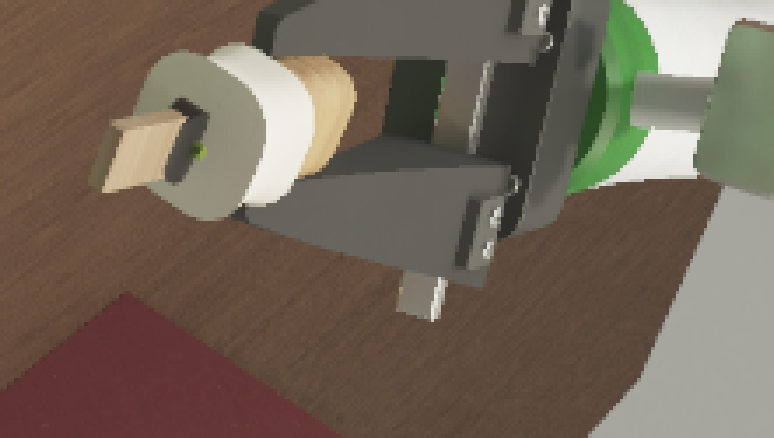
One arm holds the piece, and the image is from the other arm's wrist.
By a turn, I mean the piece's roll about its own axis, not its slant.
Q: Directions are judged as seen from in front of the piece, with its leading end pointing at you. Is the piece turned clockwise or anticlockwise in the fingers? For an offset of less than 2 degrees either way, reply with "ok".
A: Clockwise
